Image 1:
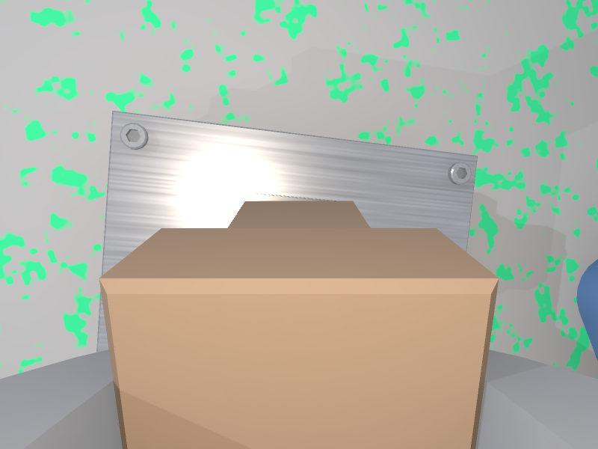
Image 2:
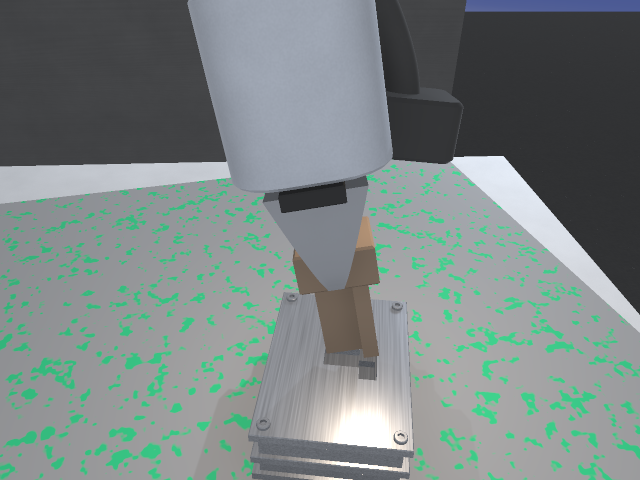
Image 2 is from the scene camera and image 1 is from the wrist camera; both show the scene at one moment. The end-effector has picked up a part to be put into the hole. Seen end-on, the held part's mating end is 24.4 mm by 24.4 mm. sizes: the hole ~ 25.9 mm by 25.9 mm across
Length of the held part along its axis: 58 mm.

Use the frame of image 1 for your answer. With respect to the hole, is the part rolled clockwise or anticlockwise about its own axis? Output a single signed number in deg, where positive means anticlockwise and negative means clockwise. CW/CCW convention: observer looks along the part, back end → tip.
6
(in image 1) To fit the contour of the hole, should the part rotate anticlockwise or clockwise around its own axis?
Clockwise
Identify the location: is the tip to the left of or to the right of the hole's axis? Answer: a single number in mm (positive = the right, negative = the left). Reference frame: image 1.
0
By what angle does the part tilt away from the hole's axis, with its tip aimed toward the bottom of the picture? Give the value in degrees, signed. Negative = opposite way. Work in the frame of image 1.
-11
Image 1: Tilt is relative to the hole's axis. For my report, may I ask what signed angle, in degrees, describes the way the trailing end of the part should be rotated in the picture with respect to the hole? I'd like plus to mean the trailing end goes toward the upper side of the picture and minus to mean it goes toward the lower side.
+11°
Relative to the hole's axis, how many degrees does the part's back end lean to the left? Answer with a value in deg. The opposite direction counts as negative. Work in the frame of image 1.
10
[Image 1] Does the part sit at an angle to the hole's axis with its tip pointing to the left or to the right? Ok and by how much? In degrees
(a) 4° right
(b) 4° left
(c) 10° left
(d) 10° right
d
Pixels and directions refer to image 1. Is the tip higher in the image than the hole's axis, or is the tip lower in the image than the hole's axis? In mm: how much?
0 mm
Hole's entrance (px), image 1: x=293, y=247
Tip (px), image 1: x=298, y=252
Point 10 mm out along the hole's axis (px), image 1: x=300, y=252
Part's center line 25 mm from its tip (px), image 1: x=298, y=299
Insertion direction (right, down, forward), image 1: [-0.17, -0.07, 0.98]
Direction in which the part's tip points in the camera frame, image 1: [0.00, -0.26, 0.97]
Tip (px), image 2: x=351, y=343
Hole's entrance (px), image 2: x=350, y=357
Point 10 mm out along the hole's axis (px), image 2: x=351, y=343
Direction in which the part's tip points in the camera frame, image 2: [0.17, 0.90, 0.41]
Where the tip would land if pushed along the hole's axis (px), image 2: x=350, y=357
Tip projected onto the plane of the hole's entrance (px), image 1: x=292, y=247
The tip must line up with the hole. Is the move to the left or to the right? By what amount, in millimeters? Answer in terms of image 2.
0 mm
